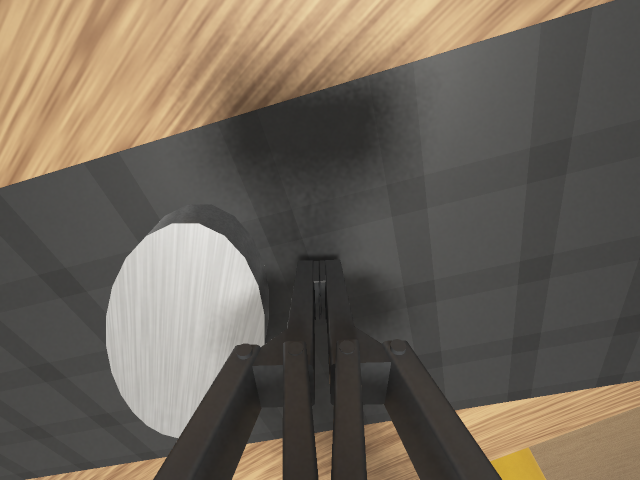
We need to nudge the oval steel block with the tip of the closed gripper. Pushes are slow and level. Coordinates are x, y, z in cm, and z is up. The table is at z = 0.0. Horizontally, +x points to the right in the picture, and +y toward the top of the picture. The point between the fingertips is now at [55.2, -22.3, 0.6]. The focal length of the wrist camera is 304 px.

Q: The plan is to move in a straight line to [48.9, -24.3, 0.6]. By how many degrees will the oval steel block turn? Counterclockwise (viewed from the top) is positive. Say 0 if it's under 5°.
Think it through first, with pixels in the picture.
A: The push goes from [319, 279] to [191, 313].
In the picture, it goes mostly left.
The center of mass is at [191, 345].
The push's line passes above the center of mass.
Pushing left, above the center of mass, turns it counterclockwise.
Answer: 15

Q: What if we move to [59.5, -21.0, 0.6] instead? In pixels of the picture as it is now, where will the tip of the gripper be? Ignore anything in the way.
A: [419, 255]

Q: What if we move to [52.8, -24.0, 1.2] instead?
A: [269, 314]
